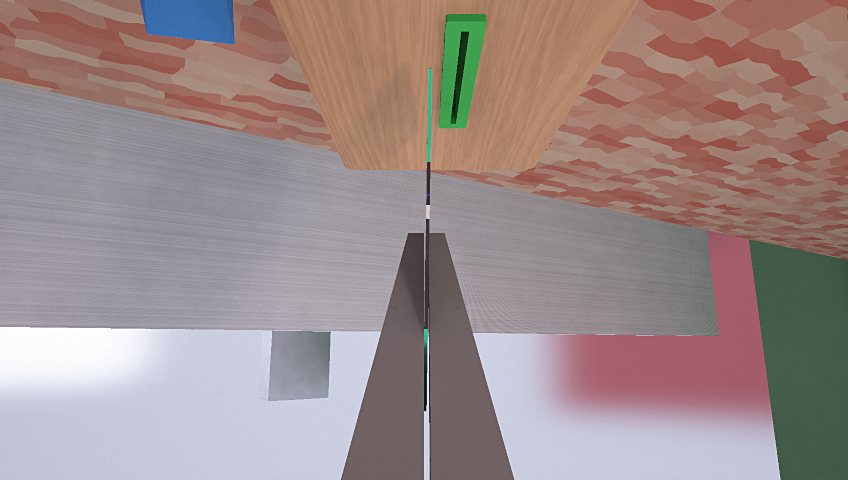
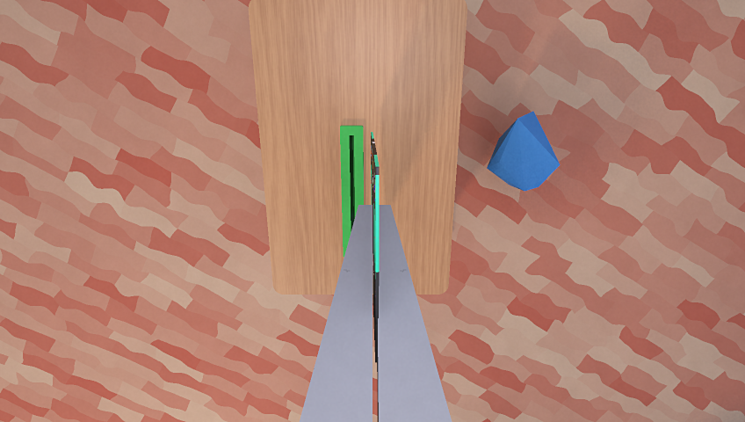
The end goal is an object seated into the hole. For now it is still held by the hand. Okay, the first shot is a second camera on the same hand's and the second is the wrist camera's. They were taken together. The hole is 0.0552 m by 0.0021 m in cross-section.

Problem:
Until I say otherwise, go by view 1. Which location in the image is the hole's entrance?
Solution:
[458, 85]
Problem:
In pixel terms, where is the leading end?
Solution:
[429, 107]
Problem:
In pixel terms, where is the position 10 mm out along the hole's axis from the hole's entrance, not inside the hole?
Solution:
[458, 115]
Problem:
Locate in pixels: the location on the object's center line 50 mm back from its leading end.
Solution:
[426, 267]
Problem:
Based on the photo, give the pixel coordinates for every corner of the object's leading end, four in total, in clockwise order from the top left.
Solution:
[428, 70], [431, 70], [429, 134], [427, 134]
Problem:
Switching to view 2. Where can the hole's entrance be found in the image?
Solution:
[352, 195]
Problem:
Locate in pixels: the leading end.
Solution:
[371, 193]
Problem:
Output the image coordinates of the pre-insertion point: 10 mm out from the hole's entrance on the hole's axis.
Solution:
[351, 202]
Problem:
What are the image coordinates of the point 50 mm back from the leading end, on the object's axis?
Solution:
[374, 228]
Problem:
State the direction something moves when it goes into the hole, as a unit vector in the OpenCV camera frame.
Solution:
[0.00, -0.35, 0.94]
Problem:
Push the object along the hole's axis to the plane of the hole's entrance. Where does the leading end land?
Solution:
[372, 189]
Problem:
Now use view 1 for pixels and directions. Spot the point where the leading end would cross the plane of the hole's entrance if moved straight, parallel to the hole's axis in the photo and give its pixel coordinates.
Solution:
[429, 90]
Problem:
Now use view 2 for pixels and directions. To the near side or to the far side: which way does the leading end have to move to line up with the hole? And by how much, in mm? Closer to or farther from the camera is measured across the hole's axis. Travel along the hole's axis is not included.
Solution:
far side, 3 mm
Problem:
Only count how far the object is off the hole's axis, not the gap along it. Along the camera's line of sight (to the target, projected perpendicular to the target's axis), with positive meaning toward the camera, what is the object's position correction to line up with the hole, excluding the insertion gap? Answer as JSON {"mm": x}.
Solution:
{"mm": -3}
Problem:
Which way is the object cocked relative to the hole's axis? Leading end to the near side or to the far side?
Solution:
far side
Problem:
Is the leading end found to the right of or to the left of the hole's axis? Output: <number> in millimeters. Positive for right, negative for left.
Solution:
+9
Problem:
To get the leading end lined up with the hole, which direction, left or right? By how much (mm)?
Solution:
left, 9 mm
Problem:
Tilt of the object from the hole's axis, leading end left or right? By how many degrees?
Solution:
left, 0.6°
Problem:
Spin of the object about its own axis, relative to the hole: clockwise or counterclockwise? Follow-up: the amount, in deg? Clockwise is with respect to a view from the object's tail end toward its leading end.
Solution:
0.0°
